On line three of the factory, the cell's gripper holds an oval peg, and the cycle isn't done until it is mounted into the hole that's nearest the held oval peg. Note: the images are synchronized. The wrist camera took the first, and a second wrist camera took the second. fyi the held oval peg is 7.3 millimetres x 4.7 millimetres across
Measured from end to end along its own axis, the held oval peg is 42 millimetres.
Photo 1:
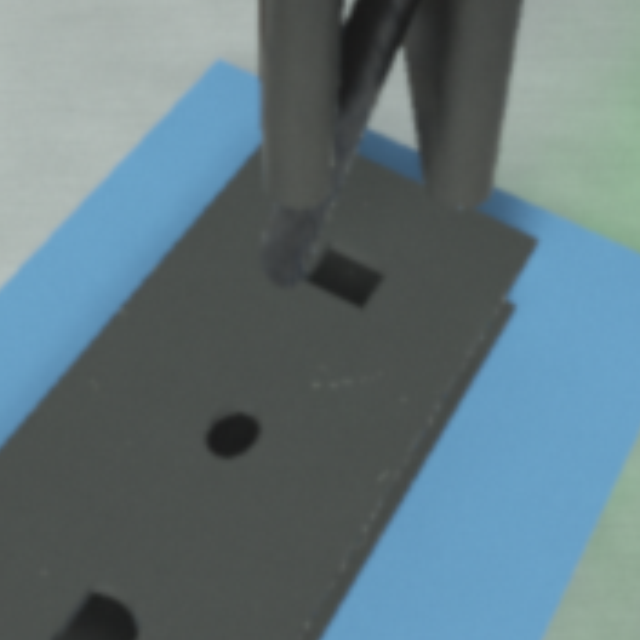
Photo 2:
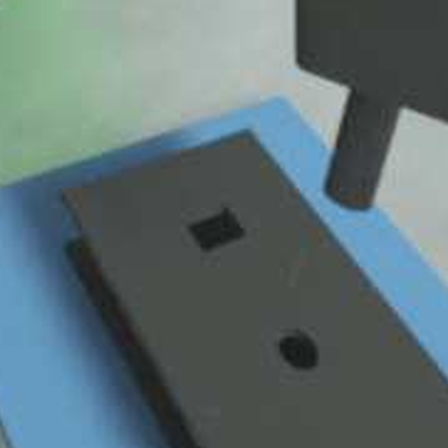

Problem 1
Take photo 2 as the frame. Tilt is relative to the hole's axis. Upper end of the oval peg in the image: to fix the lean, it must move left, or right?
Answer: left

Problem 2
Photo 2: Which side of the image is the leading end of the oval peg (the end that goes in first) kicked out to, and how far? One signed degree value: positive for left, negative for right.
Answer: 6°

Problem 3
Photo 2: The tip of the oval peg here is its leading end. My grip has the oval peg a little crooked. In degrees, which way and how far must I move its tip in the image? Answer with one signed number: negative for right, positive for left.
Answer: -6°

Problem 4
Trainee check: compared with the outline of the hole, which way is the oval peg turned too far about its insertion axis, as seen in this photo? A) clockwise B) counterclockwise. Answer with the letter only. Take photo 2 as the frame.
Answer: B

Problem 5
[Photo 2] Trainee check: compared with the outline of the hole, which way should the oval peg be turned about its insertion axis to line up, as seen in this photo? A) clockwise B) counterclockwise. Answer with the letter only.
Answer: A

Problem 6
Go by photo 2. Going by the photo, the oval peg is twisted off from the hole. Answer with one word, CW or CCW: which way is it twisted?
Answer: CCW

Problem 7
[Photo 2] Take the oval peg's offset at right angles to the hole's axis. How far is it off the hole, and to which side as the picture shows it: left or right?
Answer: 4.0 mm to the right

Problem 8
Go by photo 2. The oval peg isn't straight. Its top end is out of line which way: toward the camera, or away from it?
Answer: away

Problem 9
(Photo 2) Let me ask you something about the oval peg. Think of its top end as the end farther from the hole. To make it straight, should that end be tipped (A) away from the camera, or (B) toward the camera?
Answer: B
